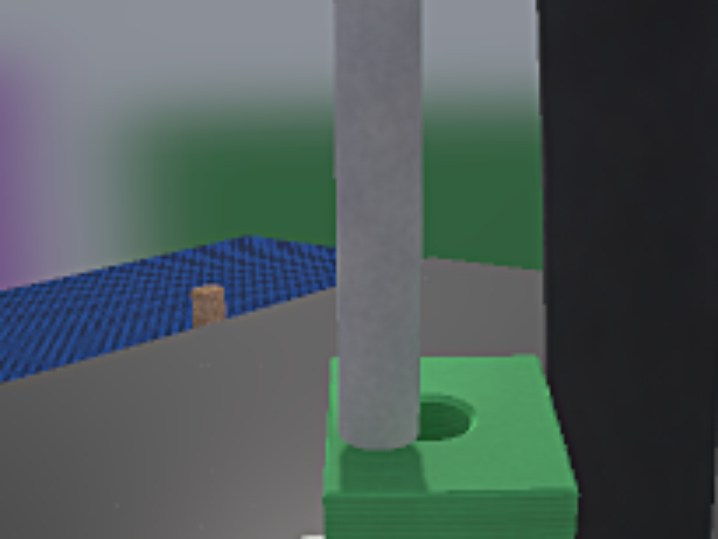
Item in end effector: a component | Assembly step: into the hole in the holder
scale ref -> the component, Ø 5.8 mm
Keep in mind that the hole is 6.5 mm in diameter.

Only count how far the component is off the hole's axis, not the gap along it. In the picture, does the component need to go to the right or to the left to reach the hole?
It needs to go to the right.

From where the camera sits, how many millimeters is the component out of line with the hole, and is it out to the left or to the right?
3.6 mm, to the left

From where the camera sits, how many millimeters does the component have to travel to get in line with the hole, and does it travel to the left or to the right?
3.6 mm, to the right

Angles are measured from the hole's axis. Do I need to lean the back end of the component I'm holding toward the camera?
Yes.

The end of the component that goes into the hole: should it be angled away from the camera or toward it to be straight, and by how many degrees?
Away from the camera, 2°

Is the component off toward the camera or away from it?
toward
